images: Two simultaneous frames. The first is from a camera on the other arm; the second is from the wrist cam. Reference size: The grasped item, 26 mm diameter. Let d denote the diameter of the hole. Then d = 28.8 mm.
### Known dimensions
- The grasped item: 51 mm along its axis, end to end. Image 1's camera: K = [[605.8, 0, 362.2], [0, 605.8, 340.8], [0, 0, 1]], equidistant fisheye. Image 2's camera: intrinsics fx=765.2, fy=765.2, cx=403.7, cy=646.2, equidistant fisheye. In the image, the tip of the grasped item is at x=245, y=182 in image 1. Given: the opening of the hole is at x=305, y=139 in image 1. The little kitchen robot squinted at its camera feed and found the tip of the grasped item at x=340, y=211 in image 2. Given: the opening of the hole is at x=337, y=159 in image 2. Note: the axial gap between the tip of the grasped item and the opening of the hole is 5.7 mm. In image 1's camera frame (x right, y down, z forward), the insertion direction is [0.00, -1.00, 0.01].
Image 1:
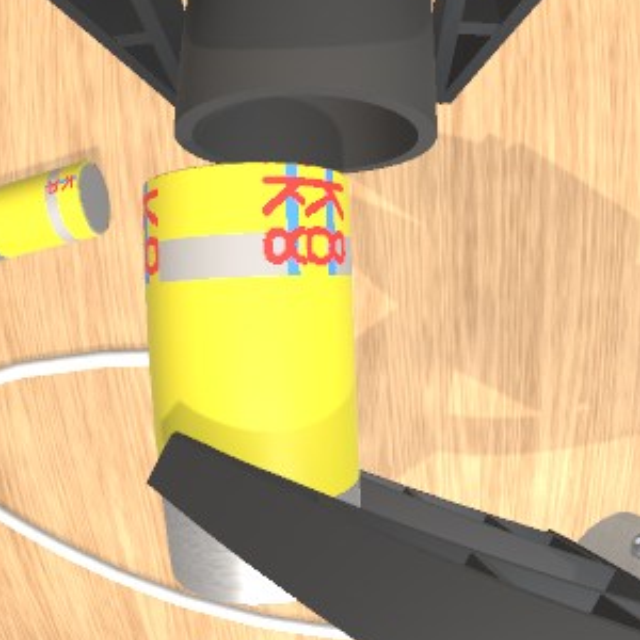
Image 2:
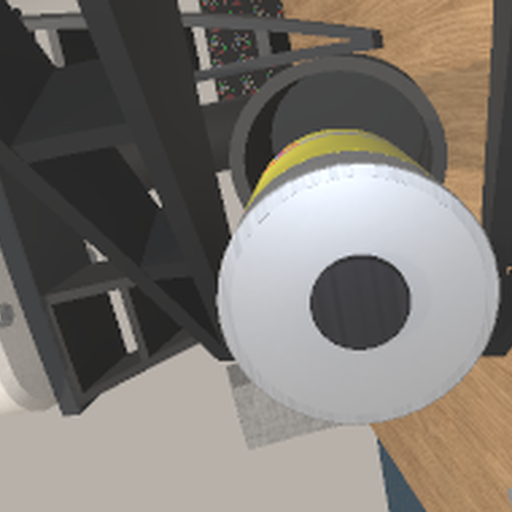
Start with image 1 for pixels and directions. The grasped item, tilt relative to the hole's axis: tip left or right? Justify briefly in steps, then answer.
Tip at x=245, y=182
30 mm back along its center line: x=255, y=418
If it were straight, that would be at x=243, y=422
The difference has a component of 11.5 px right
At about 7.91 px/mm, that's 11.5 / 7.91 = 1.5 mm
Its back end leans asin(1.5 / 30) = 3° that way, so its tip points left
Answer: left
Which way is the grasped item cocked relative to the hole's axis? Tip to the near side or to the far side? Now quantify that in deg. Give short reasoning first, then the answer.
If it were straight, the grasped item would be seen about 75° from end-on
It's seen about 79° from end-on
Its back end leans 79 - 75 = 4° to the far side, so its tip points to the near side
Answer: 4 degrees to the near side
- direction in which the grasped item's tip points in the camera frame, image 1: [-0.04, -1.00, -0.09]
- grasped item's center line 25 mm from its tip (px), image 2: x=347, y=244
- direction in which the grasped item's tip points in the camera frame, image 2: [-0.11, -0.67, 0.73]
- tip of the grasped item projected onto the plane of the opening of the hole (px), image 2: x=342, y=203
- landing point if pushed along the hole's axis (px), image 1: x=247, y=140
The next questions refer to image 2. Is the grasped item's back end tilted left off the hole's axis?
no
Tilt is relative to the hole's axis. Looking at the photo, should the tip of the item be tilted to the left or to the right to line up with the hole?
To the right.
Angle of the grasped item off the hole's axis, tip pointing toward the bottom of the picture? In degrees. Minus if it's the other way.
3
